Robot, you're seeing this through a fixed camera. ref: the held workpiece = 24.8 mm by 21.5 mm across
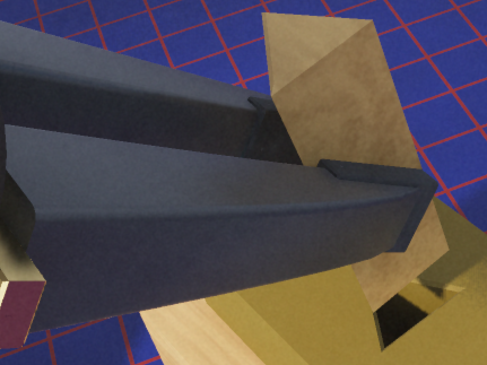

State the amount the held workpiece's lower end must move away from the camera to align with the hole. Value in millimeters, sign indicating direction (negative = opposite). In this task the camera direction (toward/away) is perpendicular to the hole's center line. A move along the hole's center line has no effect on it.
-2.2
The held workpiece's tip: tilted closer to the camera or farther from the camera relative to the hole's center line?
Farther
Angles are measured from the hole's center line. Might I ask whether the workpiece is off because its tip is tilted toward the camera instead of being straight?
No
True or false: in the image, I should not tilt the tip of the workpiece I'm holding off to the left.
False
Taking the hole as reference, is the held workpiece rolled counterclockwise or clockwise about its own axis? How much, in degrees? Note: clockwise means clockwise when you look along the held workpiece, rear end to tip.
Clockwise, 2°
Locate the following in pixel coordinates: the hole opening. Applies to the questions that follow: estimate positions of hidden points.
(403, 301)
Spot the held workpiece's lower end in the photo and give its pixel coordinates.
(394, 267)
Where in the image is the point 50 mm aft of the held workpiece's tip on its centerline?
(340, 136)
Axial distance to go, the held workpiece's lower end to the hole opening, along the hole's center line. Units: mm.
11.3 mm
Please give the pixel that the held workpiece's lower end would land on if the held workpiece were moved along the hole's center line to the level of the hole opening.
(399, 295)
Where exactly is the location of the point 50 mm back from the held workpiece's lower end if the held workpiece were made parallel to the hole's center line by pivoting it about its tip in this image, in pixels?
(370, 118)
